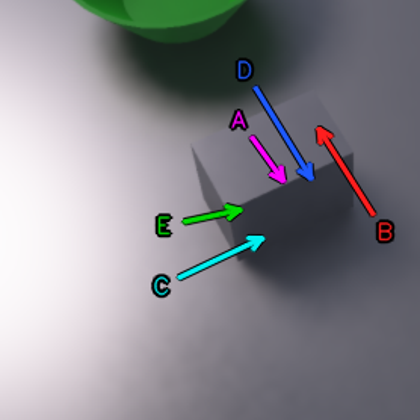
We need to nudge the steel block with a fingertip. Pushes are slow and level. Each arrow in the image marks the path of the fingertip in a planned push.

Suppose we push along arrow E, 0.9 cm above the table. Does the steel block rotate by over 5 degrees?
No
